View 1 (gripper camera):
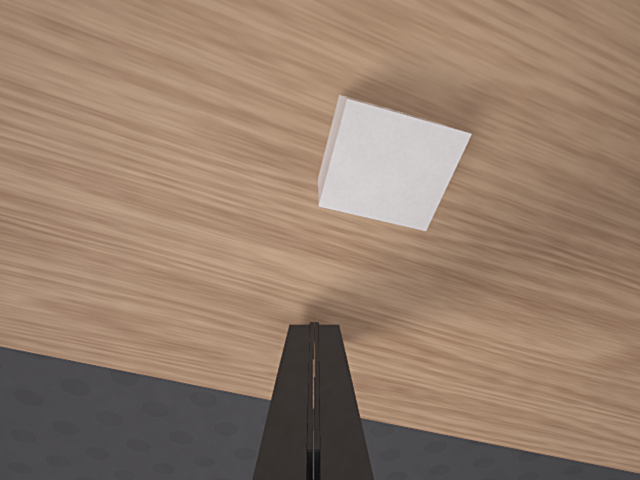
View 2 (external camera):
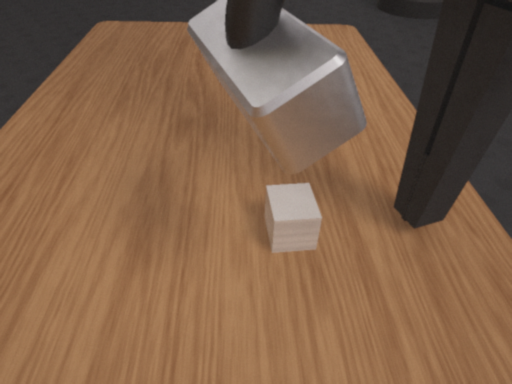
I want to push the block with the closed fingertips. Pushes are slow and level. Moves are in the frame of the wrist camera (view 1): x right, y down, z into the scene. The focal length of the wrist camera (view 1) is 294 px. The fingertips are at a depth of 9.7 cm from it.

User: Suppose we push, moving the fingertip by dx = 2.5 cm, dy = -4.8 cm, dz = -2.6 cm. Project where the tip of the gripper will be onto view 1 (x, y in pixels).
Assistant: [414, 179]

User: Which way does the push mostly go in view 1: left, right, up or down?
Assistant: up

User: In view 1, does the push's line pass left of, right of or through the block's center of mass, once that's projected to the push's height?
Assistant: Right of it

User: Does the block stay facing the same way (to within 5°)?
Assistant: No
